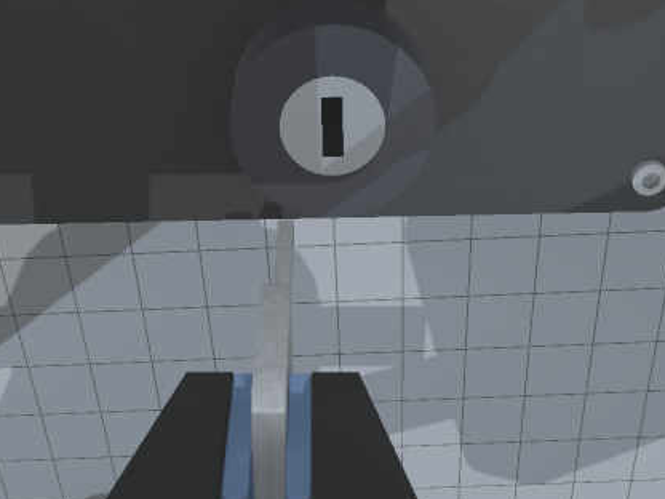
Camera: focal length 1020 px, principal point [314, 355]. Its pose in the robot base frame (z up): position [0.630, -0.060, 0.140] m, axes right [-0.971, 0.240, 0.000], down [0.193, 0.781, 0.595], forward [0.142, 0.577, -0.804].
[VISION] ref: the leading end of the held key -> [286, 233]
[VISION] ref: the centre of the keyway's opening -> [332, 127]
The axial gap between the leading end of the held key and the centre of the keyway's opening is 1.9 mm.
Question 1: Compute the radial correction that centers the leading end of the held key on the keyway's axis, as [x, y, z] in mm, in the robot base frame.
[-9.0, -12.1, 0.0]
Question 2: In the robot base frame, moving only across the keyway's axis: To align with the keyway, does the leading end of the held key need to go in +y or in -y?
-y
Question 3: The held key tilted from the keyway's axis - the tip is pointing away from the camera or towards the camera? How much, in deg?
1.1° away
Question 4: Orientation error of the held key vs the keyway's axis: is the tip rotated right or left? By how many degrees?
0.3° right
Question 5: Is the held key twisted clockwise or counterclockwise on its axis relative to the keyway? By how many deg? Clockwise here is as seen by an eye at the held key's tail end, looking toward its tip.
1.3° clockwise
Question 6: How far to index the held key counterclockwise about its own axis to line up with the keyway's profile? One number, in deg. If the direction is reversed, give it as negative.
1.3
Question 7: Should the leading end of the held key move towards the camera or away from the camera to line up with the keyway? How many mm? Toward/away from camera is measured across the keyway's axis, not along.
14.0 mm towards
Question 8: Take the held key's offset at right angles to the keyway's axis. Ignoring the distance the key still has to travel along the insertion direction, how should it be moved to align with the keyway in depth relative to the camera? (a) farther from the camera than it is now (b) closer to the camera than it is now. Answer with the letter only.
b
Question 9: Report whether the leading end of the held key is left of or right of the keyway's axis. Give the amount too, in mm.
5.7 mm left
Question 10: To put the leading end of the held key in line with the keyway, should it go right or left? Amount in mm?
5.7 mm right
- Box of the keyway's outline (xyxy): [321, 96, 343, 156]
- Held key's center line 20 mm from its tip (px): [281, 317]
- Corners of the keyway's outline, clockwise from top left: [321, 97], [343, 96], [343, 156], [322, 156]
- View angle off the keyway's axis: 23.9°
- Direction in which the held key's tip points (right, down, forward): [0.01, -0.58, 0.81]
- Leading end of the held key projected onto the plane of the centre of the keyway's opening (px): [286, 226]
